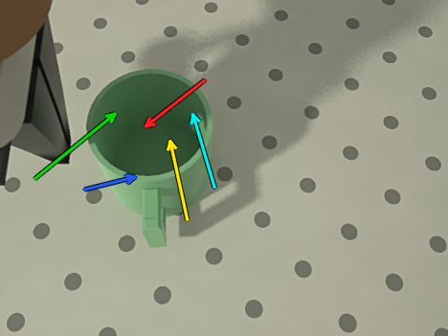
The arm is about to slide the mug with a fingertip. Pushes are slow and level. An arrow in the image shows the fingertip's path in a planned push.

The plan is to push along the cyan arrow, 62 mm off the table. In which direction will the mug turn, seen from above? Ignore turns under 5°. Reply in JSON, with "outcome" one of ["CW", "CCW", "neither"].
{"outcome": "CCW"}

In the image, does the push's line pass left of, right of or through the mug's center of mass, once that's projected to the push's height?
Right of it

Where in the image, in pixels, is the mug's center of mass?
[155, 159]

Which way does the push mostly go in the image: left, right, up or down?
up

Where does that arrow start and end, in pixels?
From [214, 187] to [193, 114]
